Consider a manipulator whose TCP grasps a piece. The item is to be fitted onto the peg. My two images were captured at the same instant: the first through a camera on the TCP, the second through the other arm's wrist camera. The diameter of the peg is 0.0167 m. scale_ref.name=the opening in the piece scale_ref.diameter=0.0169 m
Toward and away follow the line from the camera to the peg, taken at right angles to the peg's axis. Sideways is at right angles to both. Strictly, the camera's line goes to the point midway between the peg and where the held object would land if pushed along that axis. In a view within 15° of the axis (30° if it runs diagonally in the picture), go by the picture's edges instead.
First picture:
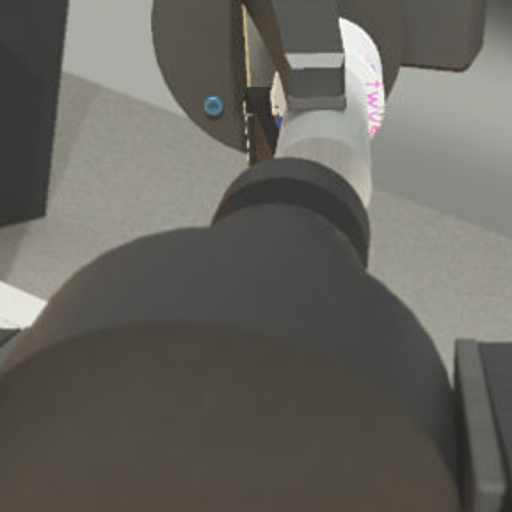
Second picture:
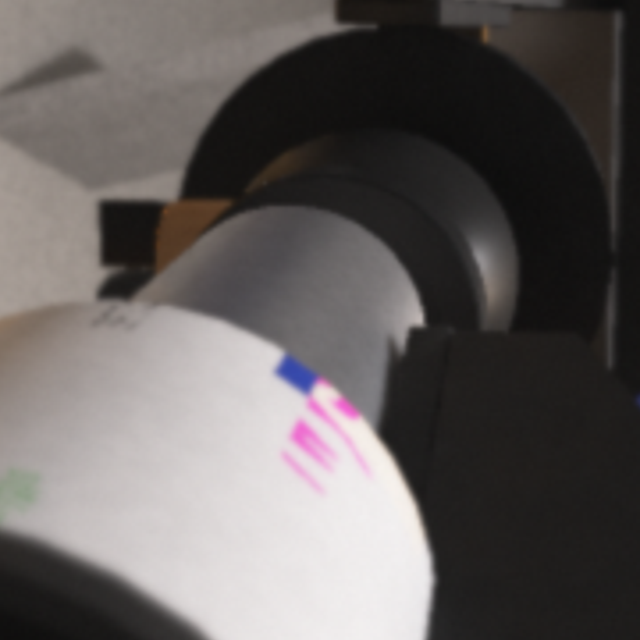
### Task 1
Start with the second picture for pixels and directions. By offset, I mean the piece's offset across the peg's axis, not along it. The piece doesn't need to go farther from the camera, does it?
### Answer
No, it doesn't.
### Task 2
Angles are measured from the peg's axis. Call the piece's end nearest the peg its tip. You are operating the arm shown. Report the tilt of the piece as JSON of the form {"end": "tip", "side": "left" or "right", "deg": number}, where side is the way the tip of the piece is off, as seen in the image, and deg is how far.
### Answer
{"end": "tip", "side": "left", "deg": 2}
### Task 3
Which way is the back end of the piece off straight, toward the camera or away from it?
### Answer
Away from the camera, by 2°.
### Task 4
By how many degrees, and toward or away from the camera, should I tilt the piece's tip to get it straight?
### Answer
2 degrees, away from the camera.
